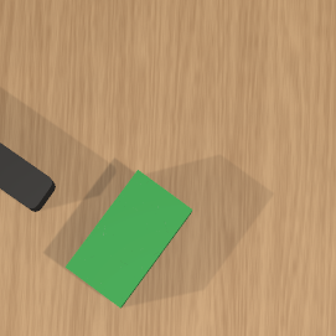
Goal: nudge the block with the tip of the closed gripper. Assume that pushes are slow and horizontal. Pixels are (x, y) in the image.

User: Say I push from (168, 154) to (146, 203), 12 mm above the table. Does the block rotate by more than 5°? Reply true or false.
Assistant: false

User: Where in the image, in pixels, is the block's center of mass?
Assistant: (129, 239)

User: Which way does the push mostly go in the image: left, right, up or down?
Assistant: down
